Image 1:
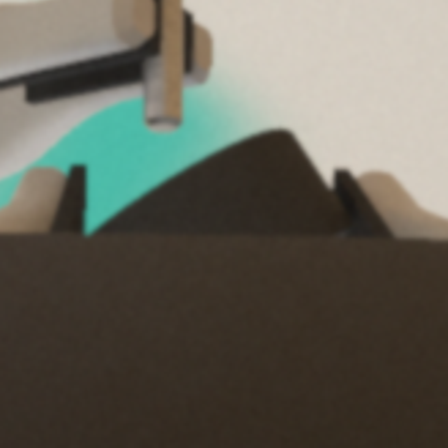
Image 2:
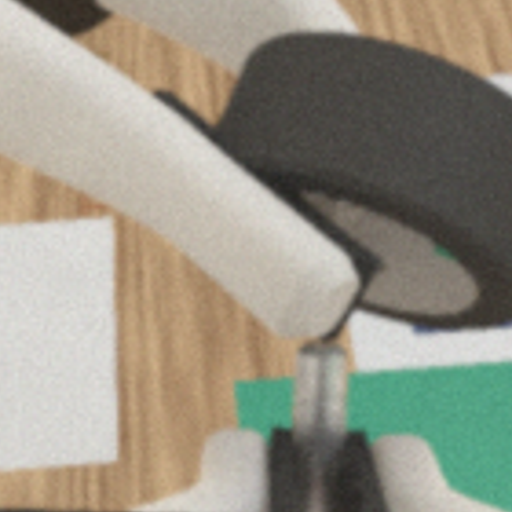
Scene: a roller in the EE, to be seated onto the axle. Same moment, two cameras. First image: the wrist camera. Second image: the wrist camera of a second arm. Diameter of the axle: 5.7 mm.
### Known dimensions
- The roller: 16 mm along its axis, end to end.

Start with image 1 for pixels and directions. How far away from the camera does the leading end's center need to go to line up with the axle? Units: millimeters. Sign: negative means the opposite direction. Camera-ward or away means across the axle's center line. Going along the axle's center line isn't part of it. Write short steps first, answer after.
Image 1: leading end at (174, 201), axle at (163, 128)
Image 2: leading end at (352, 255), axle at (322, 343)
Let g be the gap along the axis, d the offset away from image 1's camera, and s the offset to the right in image 1
s ≈ 1.6 mm
In image 1 it looks 10.1 mm out along the axis: 0.95 g + 0.31 d = 10.1
In image 2 it looks 2.9 mm across the axis (right is positive): 0.85 d + 0.52 s = 2.9
Solving: g = 9.8 mm, d = 2.4 mm
Answer: -2.4

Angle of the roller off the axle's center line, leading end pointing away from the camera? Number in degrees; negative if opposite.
-3

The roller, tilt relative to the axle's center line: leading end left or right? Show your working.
Leading end at (174, 201)
10 mm back along its center line: (212, 265)
If it were straight, that would be at (173, 275)
The difference has a component of 38.7 px right
At about 7.39 px/mm, that's 38.7 / 7.39 = 5.2 mm
Its rear end leans asin(5.2 / 10) = 31° that way, so its leading end points left
Answer: left

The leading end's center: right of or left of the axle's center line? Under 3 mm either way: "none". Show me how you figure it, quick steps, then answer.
Leading end at (174, 201), axle at (163, 128)
Gap along the axis ≈ 9.8 mm
Pushed straight on, it lands at (174, 133)
Its miss has a component of 11.3 px right
Scale that way ≈ 7.04 px/mm
Offset = 11.3 / 7.04 = 1.6 mm
Answer: none

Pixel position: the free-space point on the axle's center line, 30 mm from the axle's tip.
(161, 352)

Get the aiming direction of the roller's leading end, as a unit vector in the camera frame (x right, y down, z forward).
[-0.51, -0.79, 0.34]

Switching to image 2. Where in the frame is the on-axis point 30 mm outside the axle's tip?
(332, 66)

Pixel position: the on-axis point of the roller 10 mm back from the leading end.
(383, 175)

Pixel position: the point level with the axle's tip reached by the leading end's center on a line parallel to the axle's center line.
(349, 344)
